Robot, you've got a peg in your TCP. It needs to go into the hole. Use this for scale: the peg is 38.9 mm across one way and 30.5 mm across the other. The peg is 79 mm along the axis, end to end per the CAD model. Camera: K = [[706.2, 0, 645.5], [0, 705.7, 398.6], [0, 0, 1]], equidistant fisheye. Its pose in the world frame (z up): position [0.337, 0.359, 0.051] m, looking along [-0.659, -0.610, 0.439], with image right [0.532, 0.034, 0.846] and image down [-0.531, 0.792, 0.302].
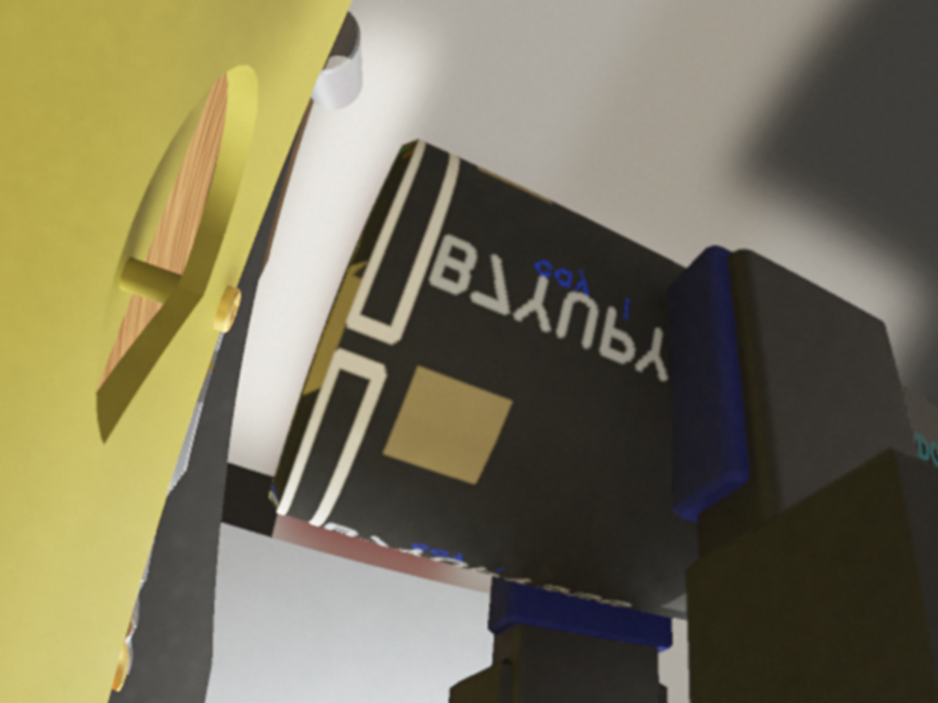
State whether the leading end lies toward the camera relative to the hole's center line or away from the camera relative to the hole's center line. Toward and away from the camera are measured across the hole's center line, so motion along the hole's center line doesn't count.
Toward
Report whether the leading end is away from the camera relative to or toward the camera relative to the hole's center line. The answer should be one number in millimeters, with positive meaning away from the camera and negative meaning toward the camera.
-1.1
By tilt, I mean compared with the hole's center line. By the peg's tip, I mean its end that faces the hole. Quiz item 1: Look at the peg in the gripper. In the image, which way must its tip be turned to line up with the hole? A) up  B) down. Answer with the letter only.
B
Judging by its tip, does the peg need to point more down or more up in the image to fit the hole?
down
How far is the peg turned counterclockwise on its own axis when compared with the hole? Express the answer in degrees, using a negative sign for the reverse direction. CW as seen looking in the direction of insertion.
26
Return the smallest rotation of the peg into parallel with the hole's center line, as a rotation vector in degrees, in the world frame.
[1, 2, 0]
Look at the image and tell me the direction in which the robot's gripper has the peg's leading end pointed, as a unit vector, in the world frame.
[0.04, -0.01, -1.00]
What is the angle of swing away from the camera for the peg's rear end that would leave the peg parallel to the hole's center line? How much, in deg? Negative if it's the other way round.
-1
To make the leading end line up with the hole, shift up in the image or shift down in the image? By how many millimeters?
Up, 0.5 mm
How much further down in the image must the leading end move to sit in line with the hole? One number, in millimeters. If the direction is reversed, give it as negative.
-0.5
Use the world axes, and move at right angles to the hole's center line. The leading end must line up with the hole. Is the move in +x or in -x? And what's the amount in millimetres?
-x, 0.5 mm
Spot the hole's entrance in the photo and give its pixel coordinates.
(180, 260)
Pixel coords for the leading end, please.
(327, 317)
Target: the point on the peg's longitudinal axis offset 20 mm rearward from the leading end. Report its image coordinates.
(506, 386)
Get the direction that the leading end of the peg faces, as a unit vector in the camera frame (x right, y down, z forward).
[-0.83, -0.33, -0.45]
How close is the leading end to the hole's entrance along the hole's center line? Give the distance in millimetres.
16.6 mm
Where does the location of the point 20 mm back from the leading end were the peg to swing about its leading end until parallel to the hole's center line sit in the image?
(510, 380)
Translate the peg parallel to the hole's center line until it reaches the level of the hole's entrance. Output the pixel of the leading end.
(176, 264)
